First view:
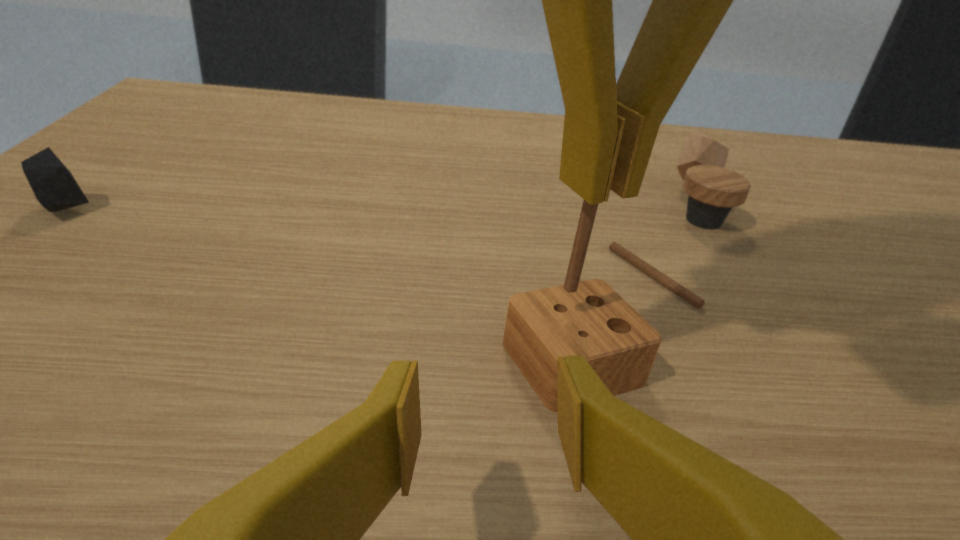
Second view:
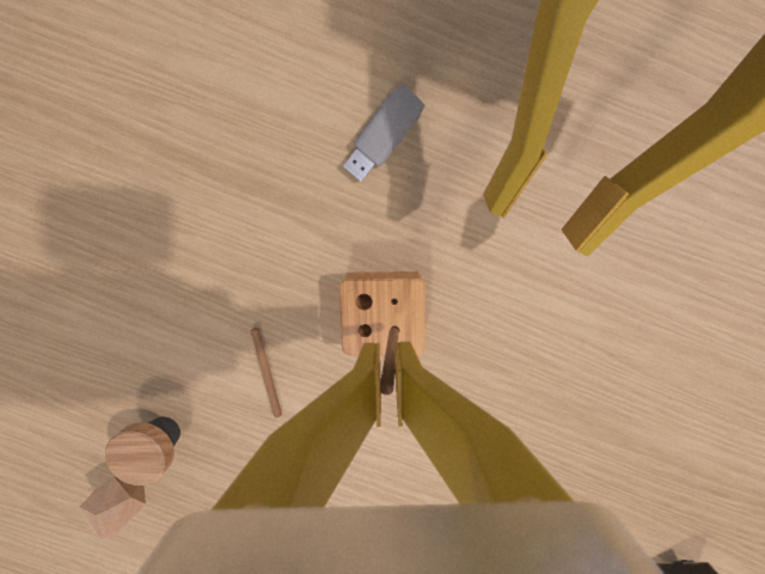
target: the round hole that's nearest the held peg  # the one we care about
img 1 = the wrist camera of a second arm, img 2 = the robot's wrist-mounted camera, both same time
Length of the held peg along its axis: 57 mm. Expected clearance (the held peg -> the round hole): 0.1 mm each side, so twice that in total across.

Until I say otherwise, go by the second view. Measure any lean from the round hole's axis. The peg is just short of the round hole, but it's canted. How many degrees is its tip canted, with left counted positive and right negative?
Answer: -1.6°
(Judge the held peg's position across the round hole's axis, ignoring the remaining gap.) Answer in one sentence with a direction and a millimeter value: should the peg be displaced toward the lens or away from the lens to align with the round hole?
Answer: It should be displaced 2.7 mm away from the lens.
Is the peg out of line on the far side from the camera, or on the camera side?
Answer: On the camera side, 2.7 mm.
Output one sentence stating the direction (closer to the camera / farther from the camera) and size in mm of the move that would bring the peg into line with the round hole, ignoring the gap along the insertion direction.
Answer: Move it 2.7 mm farther from the camera.
